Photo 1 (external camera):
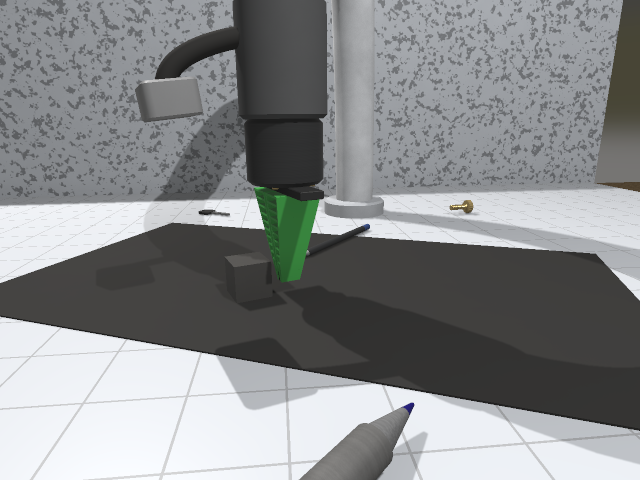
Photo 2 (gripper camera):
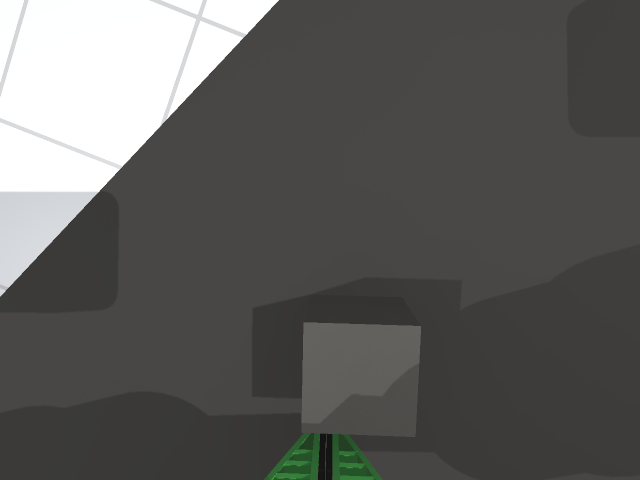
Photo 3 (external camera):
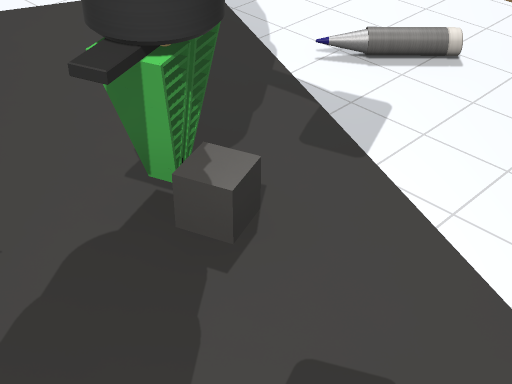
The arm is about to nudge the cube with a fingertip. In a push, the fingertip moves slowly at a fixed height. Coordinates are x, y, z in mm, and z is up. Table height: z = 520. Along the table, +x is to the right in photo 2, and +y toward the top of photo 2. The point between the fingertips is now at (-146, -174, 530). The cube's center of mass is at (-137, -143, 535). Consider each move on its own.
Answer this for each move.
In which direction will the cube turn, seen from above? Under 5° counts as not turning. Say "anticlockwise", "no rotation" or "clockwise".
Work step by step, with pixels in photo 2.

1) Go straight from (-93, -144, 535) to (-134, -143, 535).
Center of mass: (356, 358)
Path: (511, 363) to (369, 358)
The line of the push goes through the center of mass.
That leaves almost no lever to turn it.
Answer: no rotation

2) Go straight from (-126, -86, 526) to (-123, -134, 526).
Center of mass: (356, 358)
Path: (396, 161) to (401, 319)
Looking along the push, its line passes 14 mm left of the center of mass.
Pushing on the left turns it clockwise.
Answer: clockwise

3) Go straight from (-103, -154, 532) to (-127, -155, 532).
Center of mass: (356, 358)
Path: (473, 393) to (390, 393)
Looking along the push, its line passes 12 mm left of the center of mass.
Pushing on the left turns it clockwise.
Answer: clockwise

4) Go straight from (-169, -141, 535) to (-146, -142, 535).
Center of mass: (356, 358)
Path: (246, 352) to (325, 355)
Looking along the push, its line passes 1 mm left of the center of mass.
That leaves almost no lever to turn it.
Answer: no rotation

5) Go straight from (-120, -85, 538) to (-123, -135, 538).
Center of mass: (356, 358)
Path: (426, 154) to (411, 337)
Looking along the push, its line passes 14 mm left of the center of mass.
Pushing on the left turns it clockwise.
Answer: clockwise
